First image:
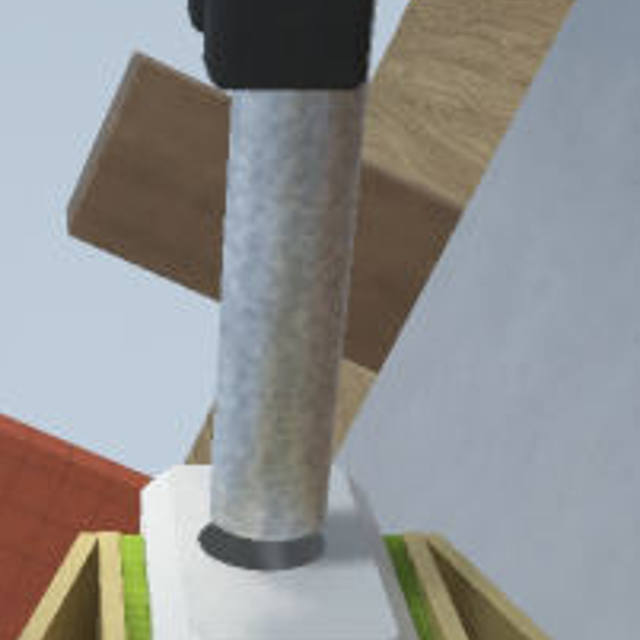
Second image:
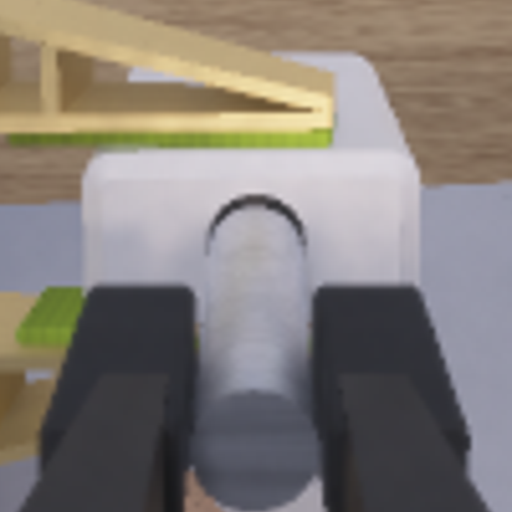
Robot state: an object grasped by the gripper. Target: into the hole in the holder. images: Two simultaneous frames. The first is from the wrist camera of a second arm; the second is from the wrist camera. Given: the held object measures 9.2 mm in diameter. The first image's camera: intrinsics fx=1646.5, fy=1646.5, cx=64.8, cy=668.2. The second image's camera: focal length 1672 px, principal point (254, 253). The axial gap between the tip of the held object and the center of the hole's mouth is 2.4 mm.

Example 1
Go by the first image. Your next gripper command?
It's lined up and straight, so slide it straight in.
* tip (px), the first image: (267, 514)
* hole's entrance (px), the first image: (261, 541)
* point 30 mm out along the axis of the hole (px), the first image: (288, 159)
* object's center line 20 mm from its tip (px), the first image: (286, 265)
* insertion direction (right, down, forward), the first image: [0.00, 0.85, 0.52]
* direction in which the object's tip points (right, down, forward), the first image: [-0.01, 0.85, 0.52]
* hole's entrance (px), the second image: (256, 242)
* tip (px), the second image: (255, 251)
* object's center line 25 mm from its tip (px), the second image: (254, 329)
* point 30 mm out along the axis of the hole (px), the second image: (256, 333)
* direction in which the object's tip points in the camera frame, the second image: [0.00, -0.27, 0.96]
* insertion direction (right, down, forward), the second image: [0.00, -0.26, 0.96]
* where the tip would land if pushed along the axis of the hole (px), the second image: (255, 245)
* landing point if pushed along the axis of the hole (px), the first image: (265, 541)

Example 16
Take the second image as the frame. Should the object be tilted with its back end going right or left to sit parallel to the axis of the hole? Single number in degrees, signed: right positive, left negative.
0
